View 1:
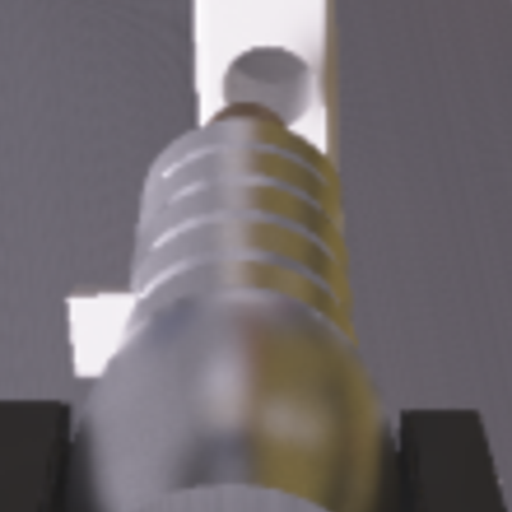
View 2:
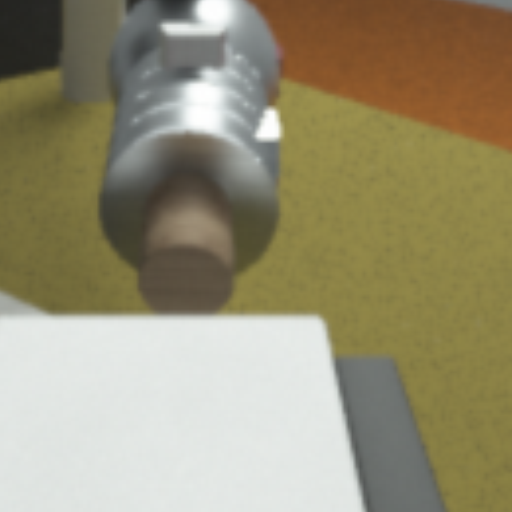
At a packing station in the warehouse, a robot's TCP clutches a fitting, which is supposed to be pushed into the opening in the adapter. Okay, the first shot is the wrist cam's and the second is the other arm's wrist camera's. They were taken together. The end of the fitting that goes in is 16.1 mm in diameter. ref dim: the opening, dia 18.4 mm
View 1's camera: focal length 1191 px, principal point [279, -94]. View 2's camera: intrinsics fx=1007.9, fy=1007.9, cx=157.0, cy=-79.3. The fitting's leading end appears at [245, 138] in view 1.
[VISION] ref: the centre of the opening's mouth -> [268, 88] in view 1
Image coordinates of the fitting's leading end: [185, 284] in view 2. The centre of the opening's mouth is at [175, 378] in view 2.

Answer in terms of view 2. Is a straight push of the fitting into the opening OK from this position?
Not yet. Swing the fitting's back end 3° left and 2° closer to the camera, pivoting on its tip. Shift the fitting 2 mm left and 4 mm farther from the camera. Then guide it straight in.
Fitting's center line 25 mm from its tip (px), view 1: [242, 221]
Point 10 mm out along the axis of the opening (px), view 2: [174, 329]
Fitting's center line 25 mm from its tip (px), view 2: [188, 197]
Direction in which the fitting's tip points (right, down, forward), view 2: [-0.05, 0.32, -0.95]
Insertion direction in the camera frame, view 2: [0.00, 0.35, -0.94]
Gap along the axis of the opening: 16 mm
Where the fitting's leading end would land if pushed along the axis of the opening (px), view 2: [188, 359]
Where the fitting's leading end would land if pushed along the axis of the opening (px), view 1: [249, 97]
